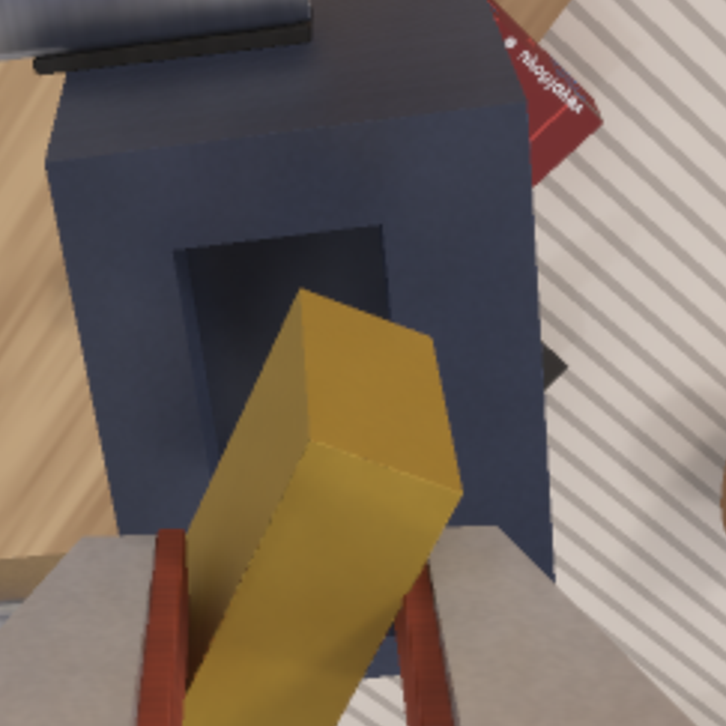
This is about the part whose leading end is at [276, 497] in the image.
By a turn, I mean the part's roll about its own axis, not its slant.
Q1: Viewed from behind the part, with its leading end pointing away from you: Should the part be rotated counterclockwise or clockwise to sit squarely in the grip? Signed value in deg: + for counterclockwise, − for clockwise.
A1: 24
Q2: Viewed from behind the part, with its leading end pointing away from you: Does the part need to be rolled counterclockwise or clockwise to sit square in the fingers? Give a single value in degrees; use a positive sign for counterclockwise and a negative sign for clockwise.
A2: 24
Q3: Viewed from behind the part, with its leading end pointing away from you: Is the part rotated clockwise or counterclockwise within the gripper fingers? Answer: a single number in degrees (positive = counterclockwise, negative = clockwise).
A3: -24
